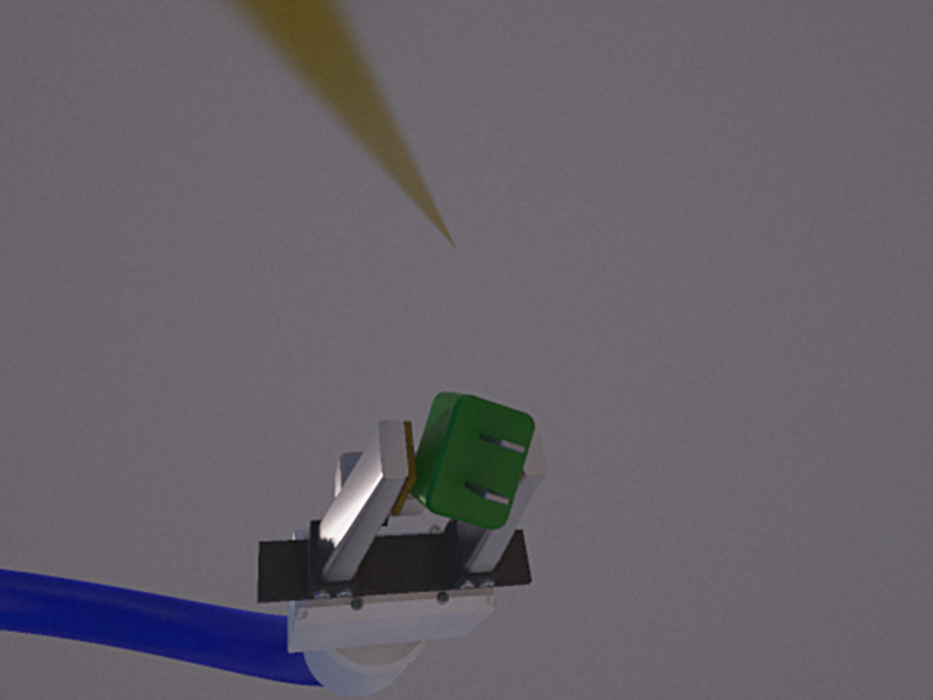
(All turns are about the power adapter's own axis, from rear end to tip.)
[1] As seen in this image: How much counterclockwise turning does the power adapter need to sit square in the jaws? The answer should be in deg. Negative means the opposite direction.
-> 17

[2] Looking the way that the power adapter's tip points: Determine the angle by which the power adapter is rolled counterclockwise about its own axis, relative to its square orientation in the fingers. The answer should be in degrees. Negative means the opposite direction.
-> 17
